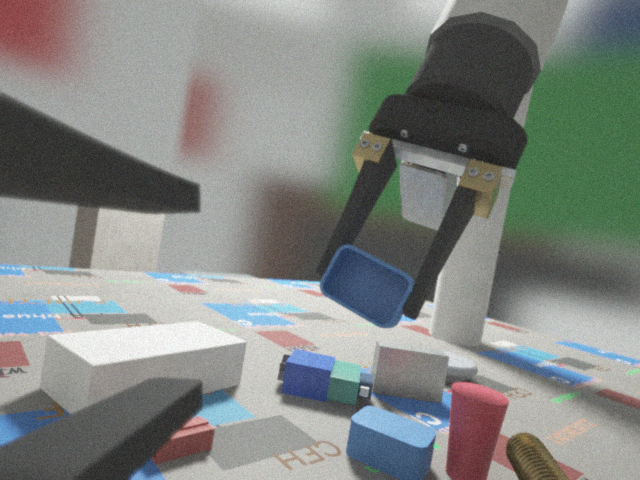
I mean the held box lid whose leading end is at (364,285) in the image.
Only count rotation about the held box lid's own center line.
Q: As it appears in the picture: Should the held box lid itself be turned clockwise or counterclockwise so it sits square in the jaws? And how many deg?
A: 5.6° counterclockwise
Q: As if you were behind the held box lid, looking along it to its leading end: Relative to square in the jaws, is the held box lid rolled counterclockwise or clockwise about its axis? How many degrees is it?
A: 5.6° counterclockwise
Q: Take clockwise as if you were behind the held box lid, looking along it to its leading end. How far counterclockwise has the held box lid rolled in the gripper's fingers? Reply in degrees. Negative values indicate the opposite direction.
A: +5.6
